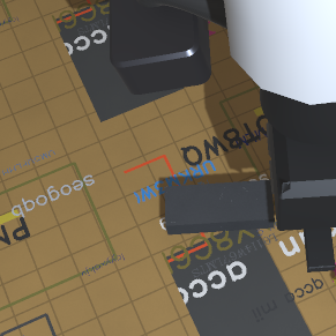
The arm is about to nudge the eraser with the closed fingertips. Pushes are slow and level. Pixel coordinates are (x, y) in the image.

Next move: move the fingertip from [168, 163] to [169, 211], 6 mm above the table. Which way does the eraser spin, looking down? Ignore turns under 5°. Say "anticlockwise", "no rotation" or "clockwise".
anticlockwise
